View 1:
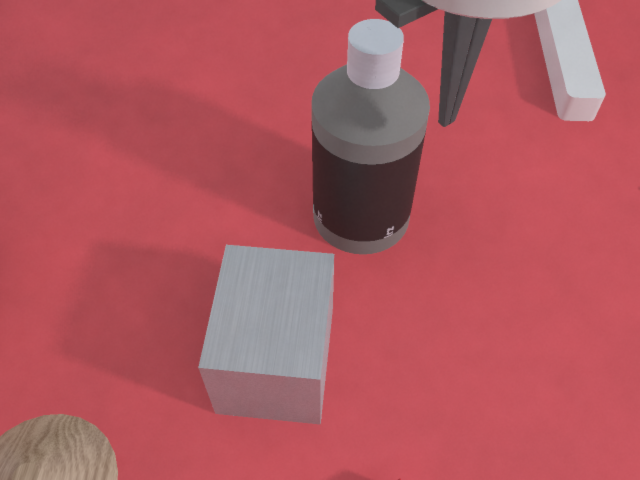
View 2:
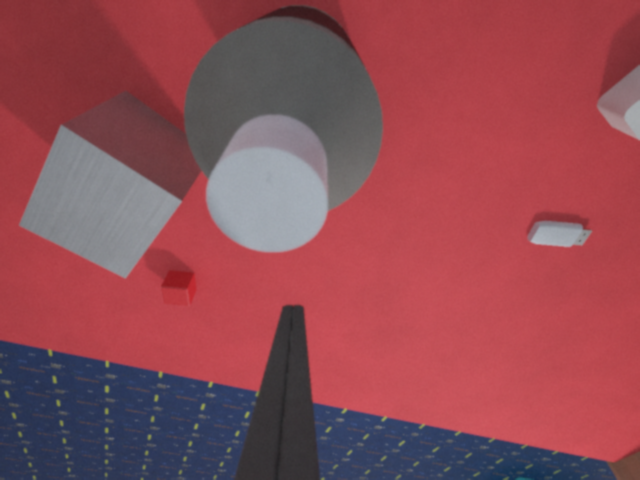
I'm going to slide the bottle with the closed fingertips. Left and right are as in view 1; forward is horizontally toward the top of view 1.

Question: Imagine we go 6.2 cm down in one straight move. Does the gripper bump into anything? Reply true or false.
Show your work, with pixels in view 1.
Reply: Path of the gripper's tip: (446, 123) to (429, 201)
Height above the table: 13.1 cm to 6.9 cm
Nothing is in the way.
Answer: false
